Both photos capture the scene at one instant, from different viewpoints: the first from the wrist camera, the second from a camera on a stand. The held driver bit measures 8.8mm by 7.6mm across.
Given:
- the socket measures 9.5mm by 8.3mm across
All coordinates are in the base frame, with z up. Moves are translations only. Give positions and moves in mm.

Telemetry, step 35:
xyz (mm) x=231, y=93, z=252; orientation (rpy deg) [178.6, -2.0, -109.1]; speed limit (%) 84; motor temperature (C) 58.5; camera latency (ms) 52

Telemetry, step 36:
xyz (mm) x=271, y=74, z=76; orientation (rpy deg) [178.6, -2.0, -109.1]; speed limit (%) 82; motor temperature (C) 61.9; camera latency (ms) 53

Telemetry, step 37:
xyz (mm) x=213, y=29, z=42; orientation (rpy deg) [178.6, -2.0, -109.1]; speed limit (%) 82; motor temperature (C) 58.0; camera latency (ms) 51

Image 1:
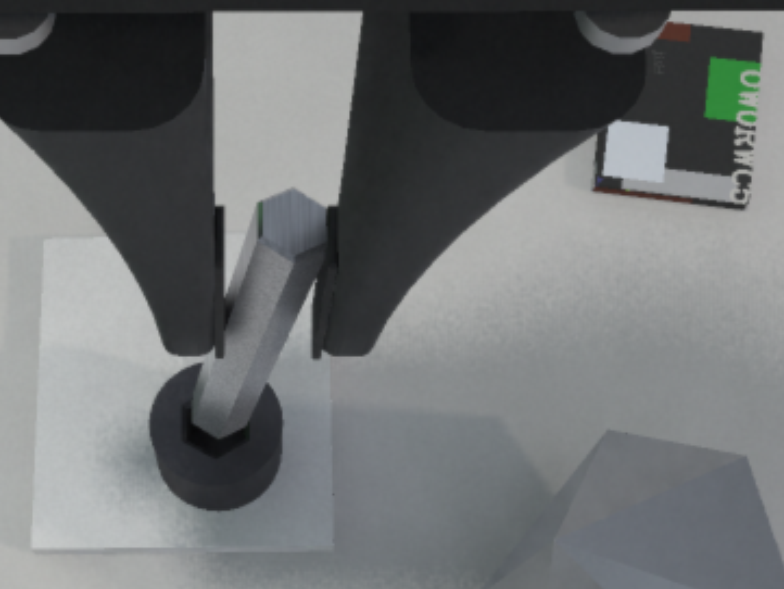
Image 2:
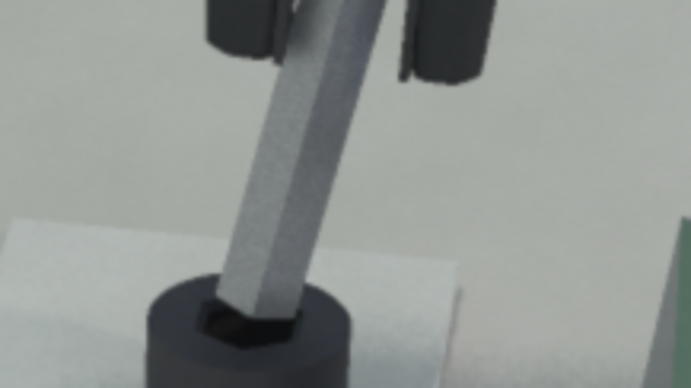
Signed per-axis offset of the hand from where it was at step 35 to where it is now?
x=-18, y=-64, z=-210
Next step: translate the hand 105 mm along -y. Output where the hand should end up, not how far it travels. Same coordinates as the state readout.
x=213, y=-76, z=42
